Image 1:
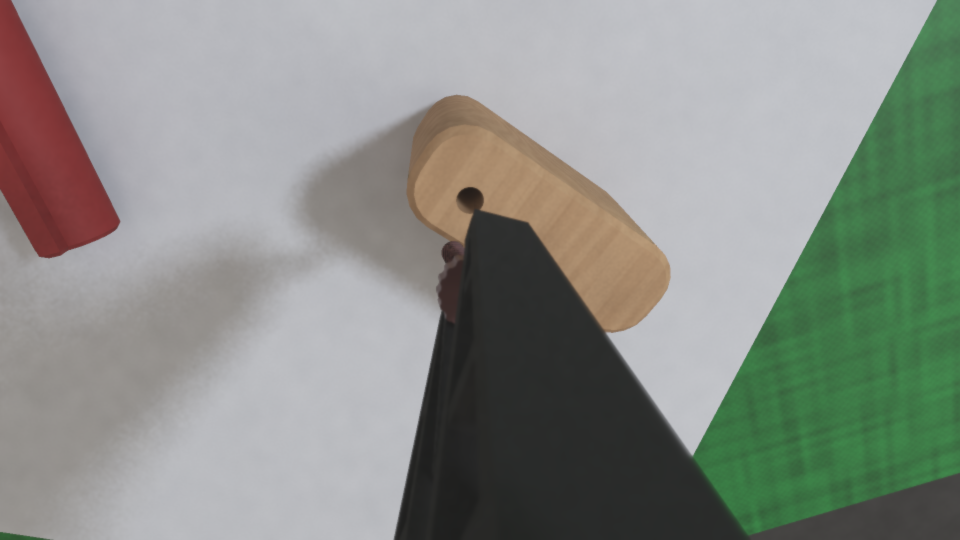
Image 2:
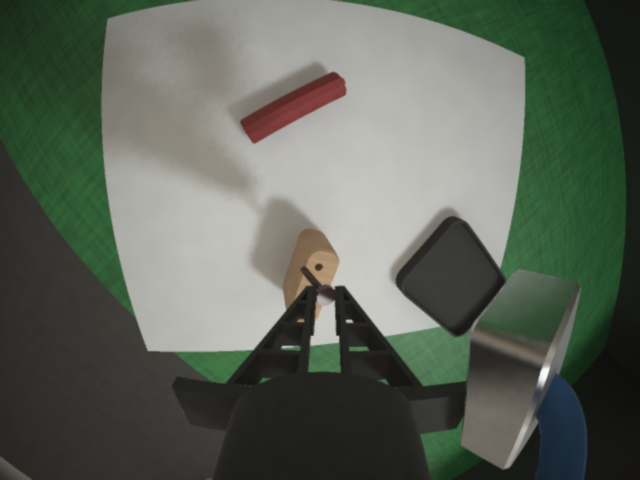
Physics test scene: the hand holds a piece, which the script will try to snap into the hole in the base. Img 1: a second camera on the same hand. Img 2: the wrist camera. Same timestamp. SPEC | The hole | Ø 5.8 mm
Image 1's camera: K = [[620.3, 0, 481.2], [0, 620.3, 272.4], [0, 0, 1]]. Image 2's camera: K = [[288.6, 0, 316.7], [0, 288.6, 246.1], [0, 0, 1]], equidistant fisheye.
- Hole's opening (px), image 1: (470,200)
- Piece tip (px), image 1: (453,252)
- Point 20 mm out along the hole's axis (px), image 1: (476,233)
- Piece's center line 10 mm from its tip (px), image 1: (458,261)
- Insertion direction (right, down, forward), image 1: [-0.07, -0.40, 0.91]
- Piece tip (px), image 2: (303,269)
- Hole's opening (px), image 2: (318,267)
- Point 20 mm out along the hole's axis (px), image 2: (324,281)
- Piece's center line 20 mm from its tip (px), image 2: (315,283)
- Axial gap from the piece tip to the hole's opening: 3.2 mm
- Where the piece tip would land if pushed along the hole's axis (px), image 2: (303,267)
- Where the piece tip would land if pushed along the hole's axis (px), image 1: (452,246)

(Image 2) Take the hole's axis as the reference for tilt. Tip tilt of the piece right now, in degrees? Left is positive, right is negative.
+11.5°

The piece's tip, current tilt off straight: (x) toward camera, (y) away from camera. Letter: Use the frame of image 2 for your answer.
x

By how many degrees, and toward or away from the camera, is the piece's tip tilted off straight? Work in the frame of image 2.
4.7 degrees, toward the camera.

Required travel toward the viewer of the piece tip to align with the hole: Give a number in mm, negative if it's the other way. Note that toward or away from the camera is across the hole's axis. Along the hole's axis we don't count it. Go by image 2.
-4.2

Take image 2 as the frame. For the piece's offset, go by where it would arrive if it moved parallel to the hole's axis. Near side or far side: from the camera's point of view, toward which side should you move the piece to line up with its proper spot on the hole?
Far side

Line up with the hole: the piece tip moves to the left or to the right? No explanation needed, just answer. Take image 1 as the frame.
Right
